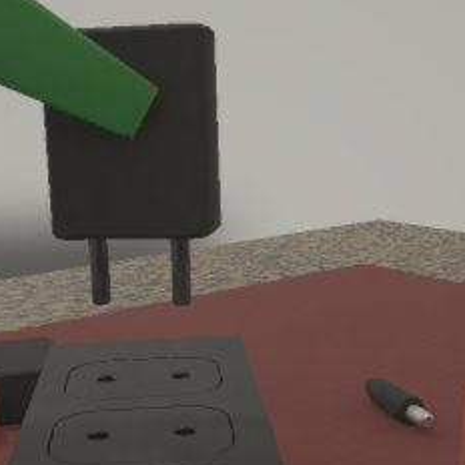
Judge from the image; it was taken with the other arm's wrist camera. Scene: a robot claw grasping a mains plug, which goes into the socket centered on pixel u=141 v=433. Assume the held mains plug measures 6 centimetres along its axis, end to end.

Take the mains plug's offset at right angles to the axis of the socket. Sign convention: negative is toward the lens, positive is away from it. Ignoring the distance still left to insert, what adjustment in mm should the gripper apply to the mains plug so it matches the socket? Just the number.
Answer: -14.3
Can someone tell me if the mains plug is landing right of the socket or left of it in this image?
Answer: It's landing right of it.
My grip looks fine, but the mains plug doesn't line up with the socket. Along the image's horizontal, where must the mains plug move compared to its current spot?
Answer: To the left of it.
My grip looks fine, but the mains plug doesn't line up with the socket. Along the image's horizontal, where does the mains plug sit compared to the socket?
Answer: To the right of it.
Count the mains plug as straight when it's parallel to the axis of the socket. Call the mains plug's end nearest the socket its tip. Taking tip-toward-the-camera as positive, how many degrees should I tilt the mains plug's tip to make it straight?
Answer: -2 degrees
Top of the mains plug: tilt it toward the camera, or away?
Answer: Toward
